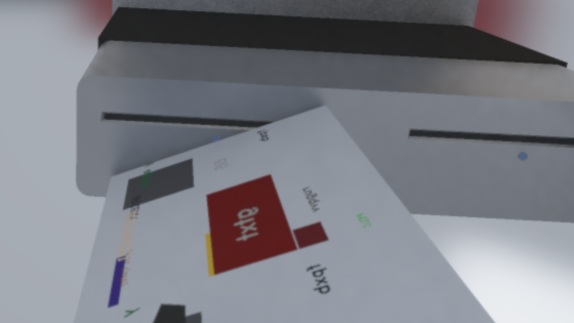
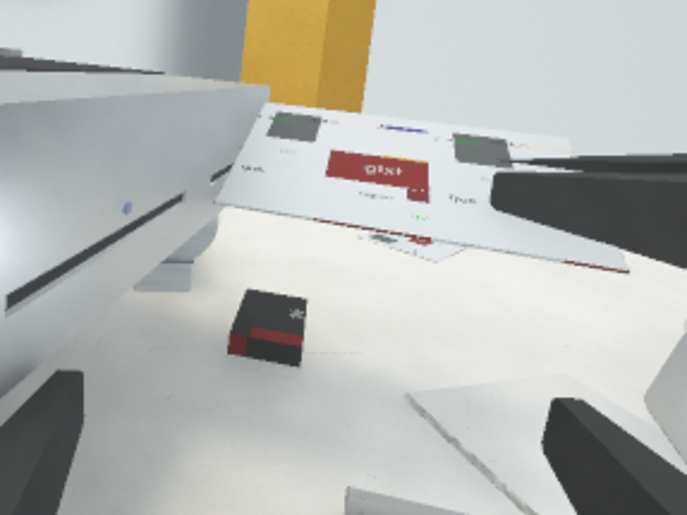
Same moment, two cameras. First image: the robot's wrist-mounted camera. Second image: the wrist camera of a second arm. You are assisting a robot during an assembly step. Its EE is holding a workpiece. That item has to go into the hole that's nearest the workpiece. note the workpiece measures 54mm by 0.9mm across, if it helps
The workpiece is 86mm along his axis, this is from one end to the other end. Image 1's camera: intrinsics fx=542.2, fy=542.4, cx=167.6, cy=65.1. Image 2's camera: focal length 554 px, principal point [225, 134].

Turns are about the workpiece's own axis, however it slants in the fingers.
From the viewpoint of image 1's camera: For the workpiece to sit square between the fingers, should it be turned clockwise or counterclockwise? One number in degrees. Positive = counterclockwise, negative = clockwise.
-23
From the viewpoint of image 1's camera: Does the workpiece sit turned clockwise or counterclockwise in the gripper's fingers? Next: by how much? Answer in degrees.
counterclockwise, 23 degrees
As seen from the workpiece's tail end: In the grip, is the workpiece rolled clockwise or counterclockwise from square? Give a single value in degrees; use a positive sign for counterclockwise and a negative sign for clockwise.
23
